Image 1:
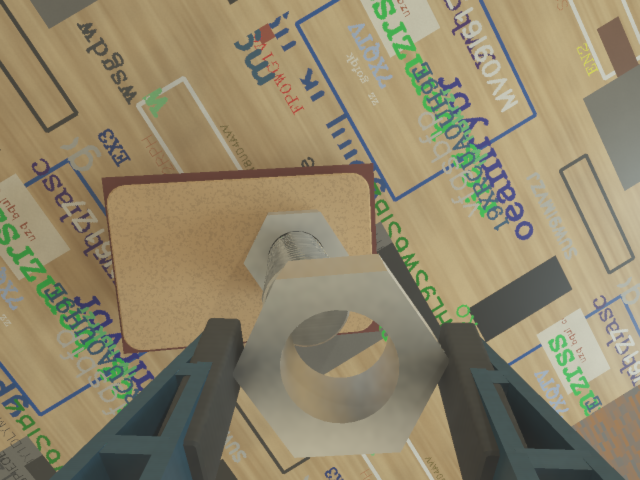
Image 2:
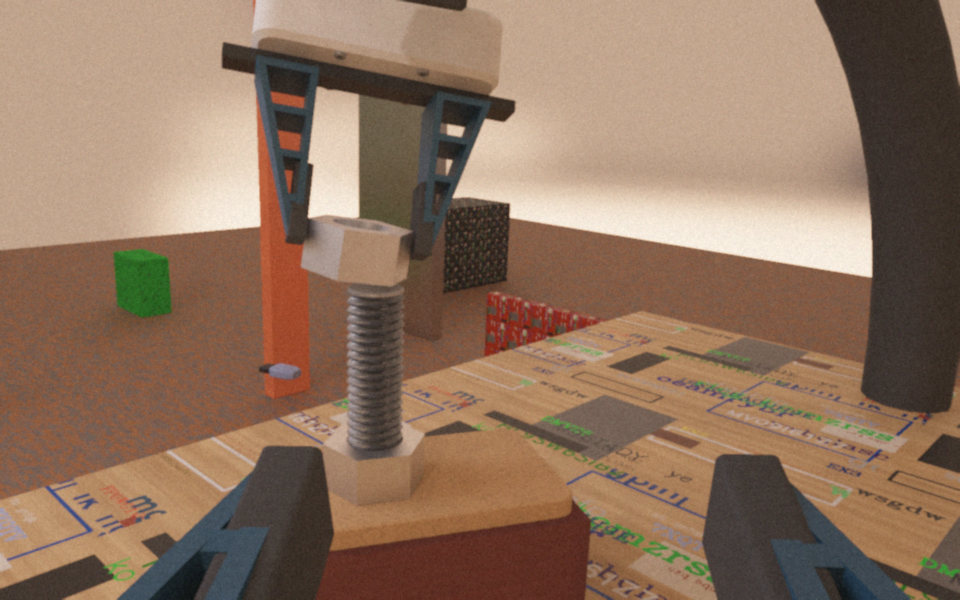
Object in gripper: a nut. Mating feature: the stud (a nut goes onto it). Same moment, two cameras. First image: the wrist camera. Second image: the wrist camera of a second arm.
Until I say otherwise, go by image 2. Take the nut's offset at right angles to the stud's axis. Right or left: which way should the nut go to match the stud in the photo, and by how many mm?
Right, 9 mm
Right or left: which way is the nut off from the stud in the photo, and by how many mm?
Left, 9 mm
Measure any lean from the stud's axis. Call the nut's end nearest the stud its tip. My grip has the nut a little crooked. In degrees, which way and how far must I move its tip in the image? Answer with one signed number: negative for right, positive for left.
-8°
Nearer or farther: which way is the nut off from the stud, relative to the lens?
Farther
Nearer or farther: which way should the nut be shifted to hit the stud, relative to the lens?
Nearer
